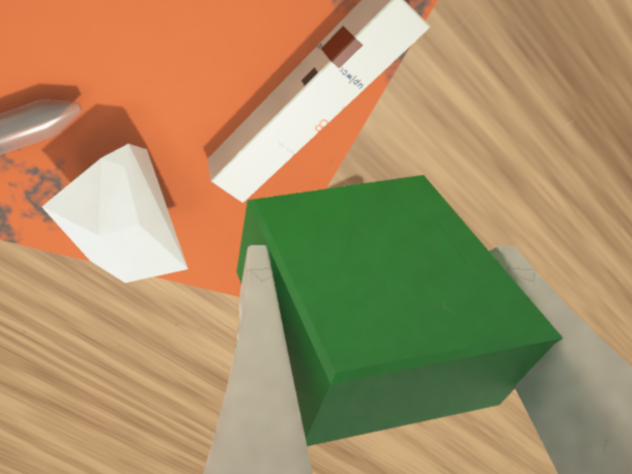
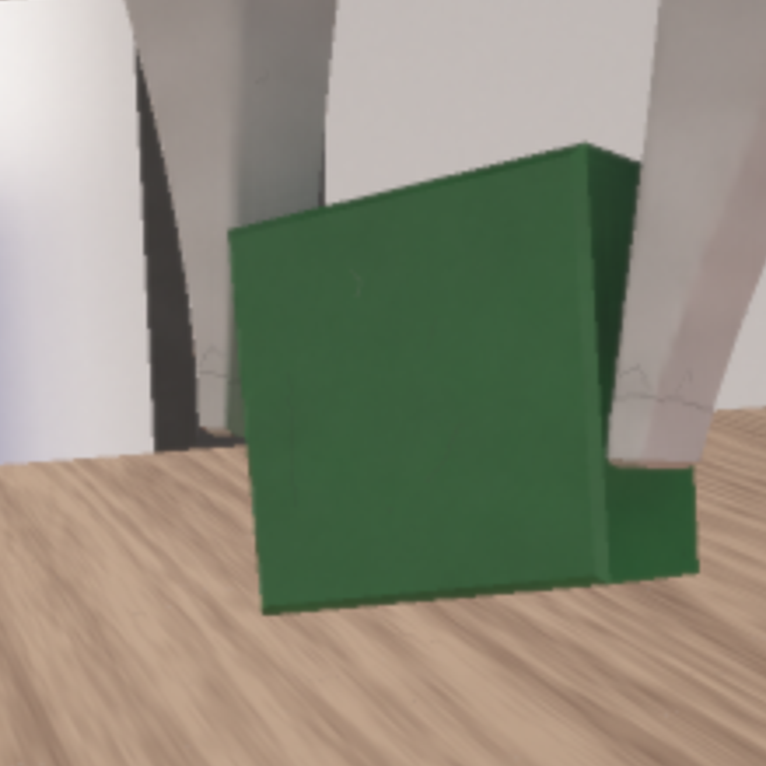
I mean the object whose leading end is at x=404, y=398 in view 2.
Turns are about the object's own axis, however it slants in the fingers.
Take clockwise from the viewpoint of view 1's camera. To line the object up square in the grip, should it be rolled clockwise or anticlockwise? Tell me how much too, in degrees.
clockwise, 11°
